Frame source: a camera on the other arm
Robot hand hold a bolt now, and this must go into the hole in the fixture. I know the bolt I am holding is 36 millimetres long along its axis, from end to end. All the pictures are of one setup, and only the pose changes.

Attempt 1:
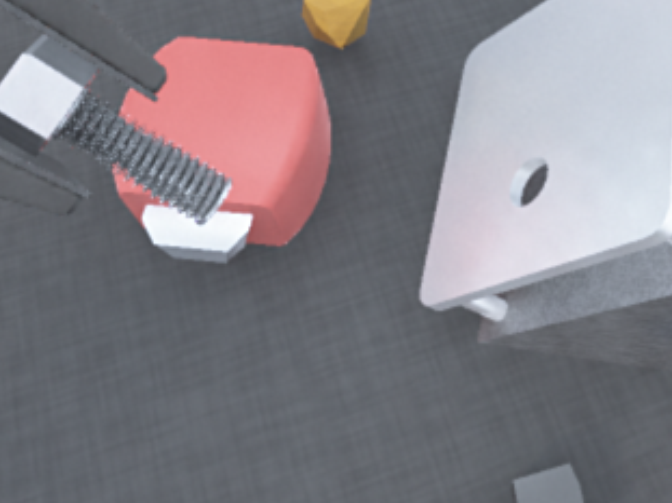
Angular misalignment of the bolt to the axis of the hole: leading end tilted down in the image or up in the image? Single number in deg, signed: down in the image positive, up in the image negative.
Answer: 7
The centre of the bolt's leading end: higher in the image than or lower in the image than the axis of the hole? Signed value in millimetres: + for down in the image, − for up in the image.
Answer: 29.4

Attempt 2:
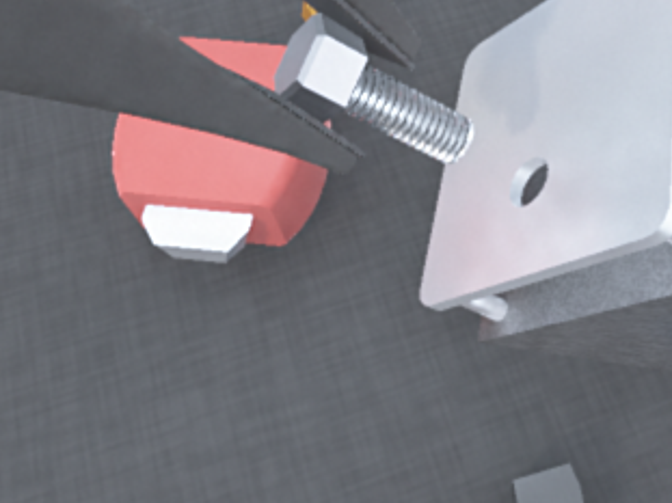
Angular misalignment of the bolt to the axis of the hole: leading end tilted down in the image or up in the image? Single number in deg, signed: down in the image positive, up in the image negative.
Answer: -3

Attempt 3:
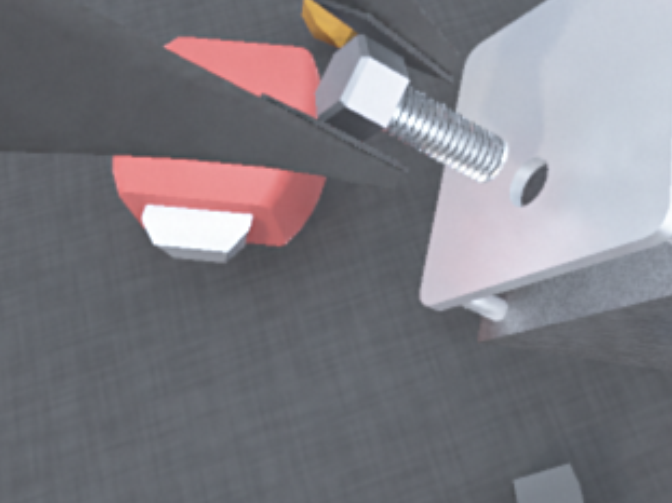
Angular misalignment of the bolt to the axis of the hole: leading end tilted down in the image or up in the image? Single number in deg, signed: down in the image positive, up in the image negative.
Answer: -1
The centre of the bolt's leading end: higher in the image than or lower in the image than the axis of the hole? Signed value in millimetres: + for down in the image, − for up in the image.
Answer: 0.2

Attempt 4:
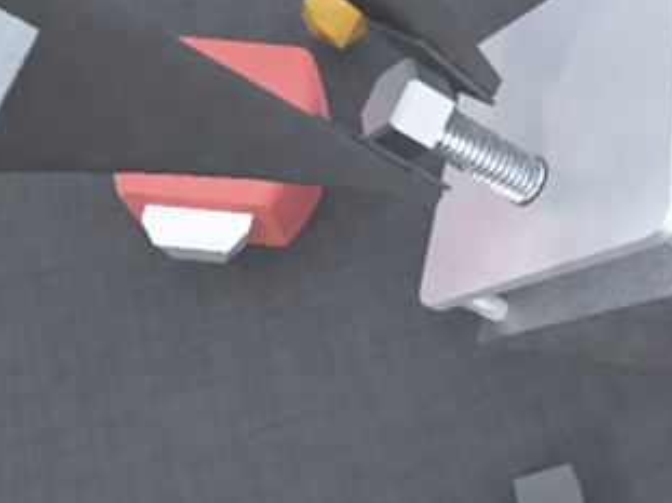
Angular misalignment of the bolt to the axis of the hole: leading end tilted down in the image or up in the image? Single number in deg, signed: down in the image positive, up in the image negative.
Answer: 0
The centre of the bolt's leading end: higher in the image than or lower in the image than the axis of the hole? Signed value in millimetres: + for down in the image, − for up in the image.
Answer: 0.0

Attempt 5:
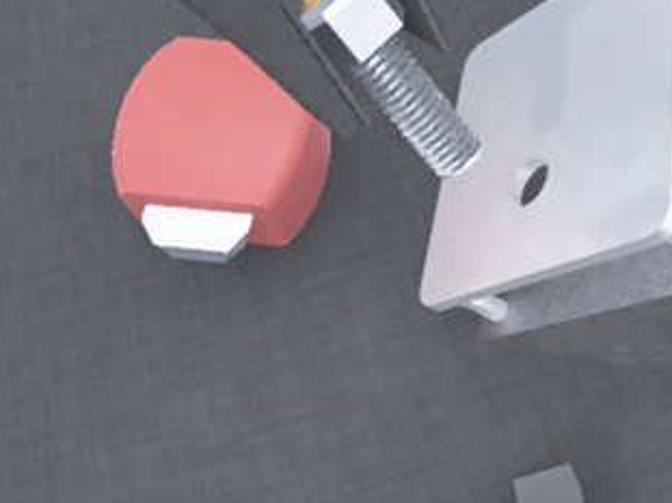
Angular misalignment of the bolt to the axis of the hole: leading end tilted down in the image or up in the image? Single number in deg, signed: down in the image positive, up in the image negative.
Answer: 20
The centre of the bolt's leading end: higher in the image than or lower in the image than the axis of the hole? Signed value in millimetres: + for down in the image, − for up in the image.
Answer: 3.0
